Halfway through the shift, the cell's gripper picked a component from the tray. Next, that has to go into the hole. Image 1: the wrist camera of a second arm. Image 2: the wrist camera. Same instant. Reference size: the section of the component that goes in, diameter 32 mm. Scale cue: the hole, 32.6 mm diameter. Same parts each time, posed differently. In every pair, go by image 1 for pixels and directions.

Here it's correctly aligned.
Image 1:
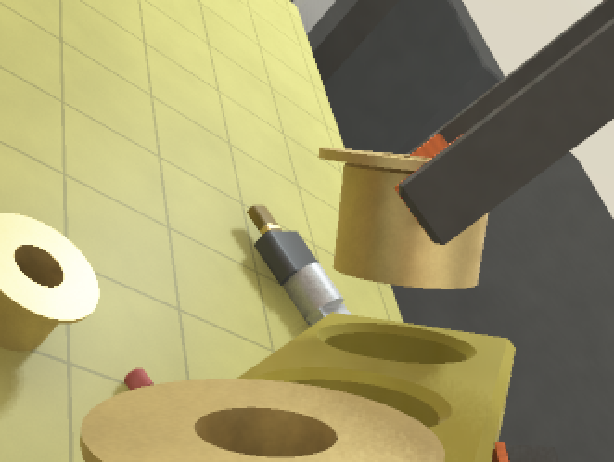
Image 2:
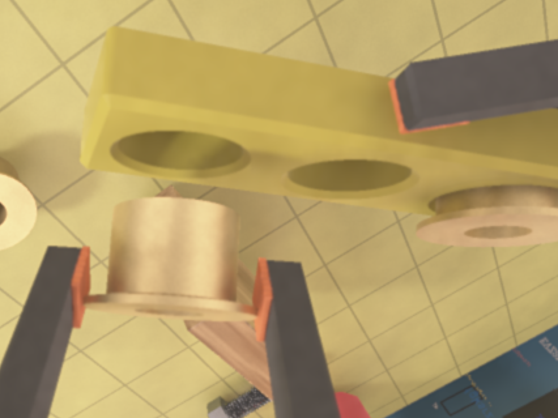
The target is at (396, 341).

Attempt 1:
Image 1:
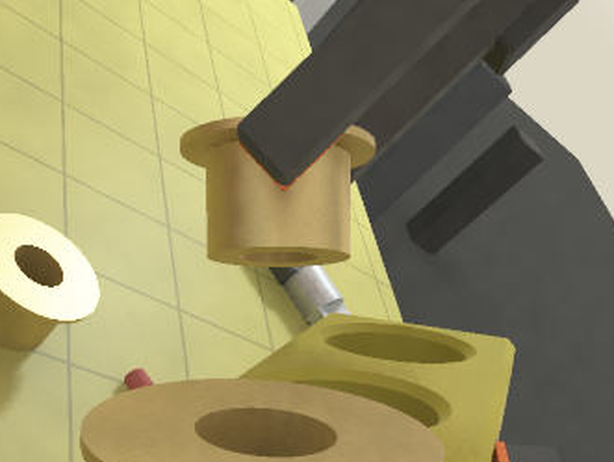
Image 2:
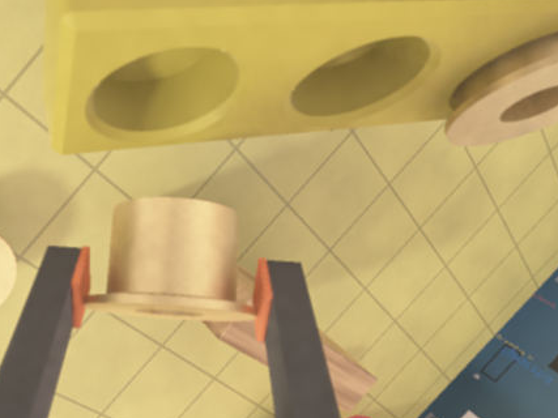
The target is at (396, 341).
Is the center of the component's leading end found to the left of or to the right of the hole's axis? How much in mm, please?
left, 28.2 mm
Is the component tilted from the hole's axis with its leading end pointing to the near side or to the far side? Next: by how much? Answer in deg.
near side, 16°
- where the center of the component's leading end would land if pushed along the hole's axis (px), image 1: (273, 327)
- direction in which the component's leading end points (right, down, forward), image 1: [0.01, 1.00, 0.04]

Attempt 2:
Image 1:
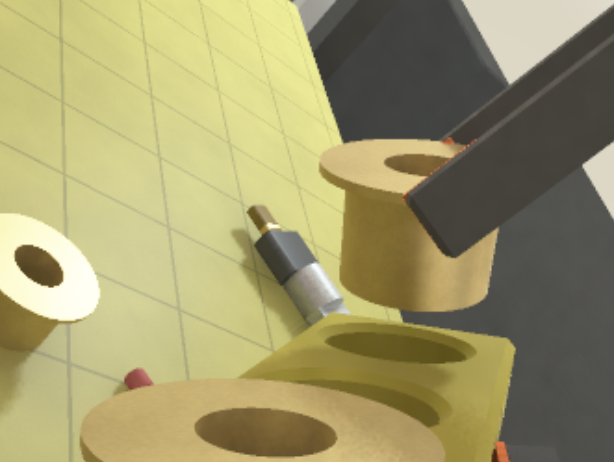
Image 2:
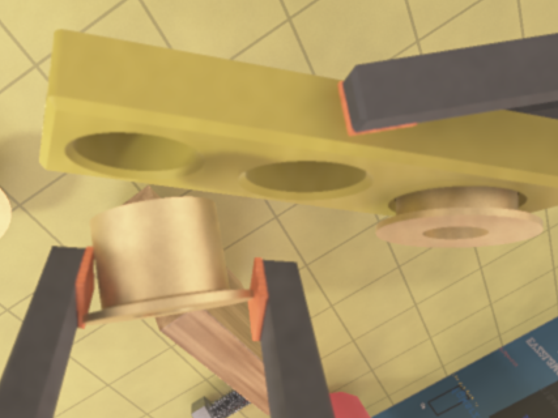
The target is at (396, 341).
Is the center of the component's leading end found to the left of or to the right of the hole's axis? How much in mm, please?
right, 2.0 mm
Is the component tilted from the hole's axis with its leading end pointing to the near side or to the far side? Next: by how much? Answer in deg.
far side, 13°
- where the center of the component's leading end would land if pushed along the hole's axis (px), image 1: (404, 348)
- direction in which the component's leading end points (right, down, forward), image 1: [-0.05, 0.86, 0.51]

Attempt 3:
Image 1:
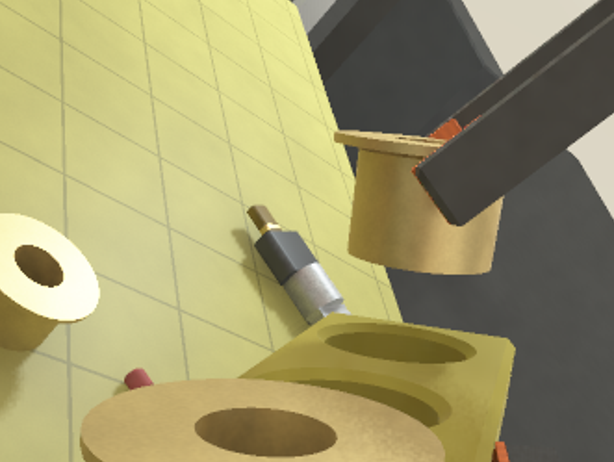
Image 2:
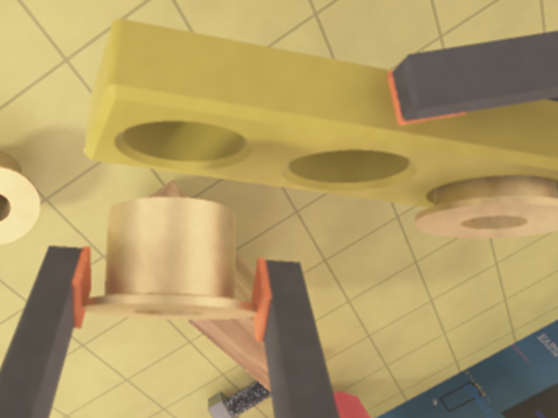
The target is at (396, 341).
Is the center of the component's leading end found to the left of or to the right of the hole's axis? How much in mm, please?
right, 2.5 mm
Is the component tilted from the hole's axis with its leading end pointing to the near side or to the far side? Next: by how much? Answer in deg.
far side, 2°
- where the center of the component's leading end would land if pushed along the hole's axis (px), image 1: (407, 340)
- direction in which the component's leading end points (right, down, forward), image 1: [-0.10, 0.93, 0.35]
